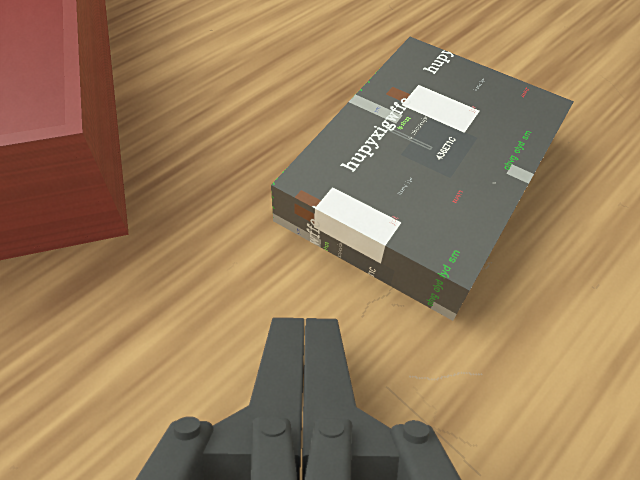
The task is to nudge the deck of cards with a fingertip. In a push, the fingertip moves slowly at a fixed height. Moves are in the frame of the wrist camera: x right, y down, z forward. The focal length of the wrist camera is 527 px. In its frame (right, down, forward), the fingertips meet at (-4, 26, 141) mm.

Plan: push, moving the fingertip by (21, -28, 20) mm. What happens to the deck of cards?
It slides along with almost no turn.

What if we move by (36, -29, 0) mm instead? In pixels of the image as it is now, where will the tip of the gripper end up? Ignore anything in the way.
(439, 228)

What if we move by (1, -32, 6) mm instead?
(309, 218)
